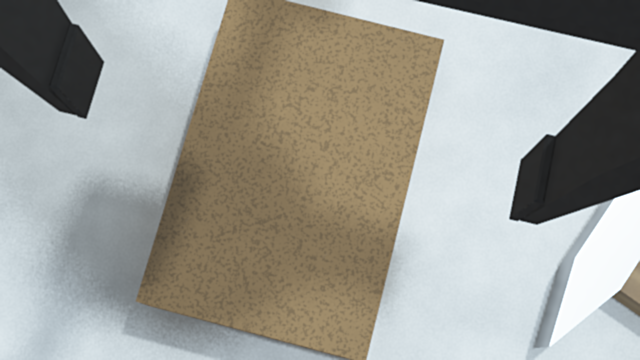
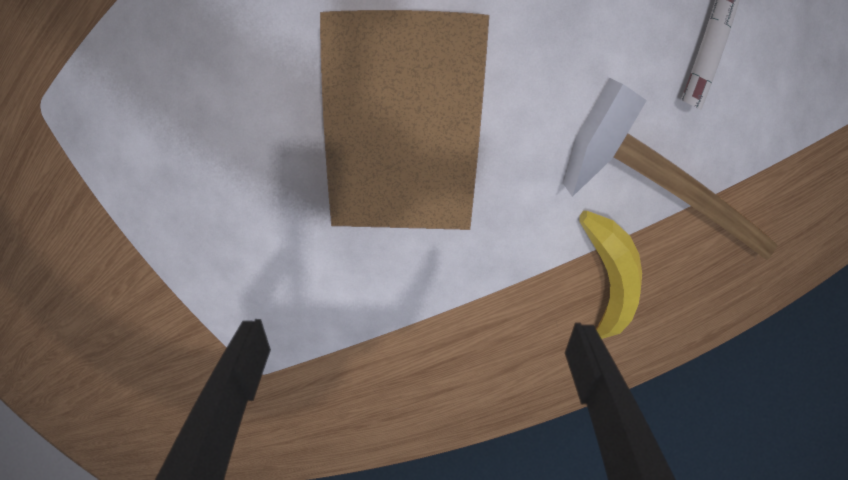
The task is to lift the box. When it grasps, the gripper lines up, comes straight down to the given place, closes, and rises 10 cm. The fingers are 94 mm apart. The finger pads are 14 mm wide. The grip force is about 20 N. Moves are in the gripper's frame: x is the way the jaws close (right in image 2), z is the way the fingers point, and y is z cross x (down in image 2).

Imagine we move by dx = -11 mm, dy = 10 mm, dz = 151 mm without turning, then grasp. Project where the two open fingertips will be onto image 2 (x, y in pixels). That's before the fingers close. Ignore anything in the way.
(328, 171) and (478, 172)

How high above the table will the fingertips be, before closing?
9 mm

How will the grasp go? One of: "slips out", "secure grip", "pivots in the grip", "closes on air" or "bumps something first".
secure grip

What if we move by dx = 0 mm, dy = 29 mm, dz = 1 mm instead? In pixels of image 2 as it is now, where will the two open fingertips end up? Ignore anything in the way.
(286, 387) and (547, 390)

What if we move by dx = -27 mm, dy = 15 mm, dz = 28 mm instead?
(232, 306) and (470, 314)

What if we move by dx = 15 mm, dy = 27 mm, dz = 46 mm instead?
(343, 304) and (558, 305)

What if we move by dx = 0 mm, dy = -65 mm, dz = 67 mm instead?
(296, 76) and (546, 80)
